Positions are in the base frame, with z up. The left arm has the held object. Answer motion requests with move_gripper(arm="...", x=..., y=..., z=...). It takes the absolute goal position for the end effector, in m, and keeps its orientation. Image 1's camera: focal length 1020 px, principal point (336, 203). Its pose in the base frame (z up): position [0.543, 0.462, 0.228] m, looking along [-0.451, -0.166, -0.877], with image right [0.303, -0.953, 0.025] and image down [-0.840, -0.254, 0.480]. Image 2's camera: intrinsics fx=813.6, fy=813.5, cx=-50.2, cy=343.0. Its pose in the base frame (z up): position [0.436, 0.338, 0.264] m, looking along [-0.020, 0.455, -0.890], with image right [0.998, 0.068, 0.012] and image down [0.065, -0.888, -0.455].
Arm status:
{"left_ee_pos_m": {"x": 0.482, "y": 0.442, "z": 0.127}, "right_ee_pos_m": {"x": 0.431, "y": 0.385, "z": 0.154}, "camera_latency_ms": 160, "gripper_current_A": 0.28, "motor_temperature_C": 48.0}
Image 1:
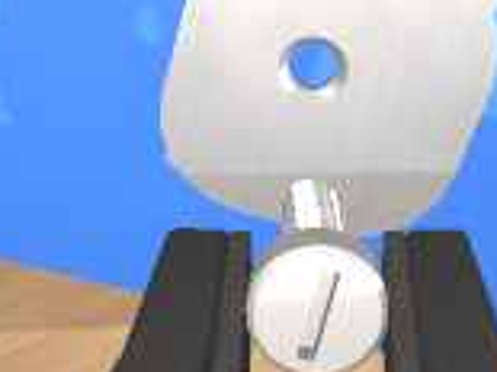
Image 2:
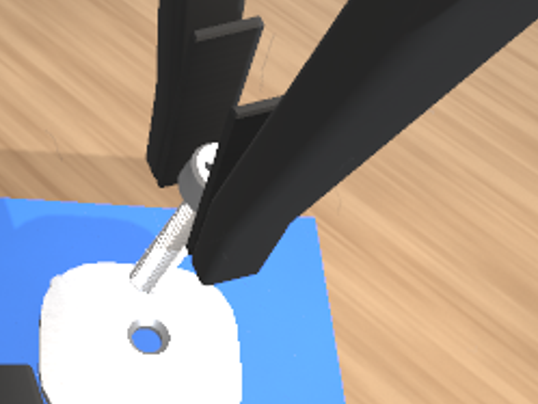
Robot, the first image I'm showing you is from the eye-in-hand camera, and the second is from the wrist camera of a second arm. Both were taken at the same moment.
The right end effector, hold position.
move_gripper(arm="right", x=0.431, y=0.385, z=0.154)

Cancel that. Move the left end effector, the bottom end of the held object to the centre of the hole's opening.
move_gripper(arm="left", x=0.490, y=0.444, z=0.096)

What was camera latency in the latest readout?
160 ms
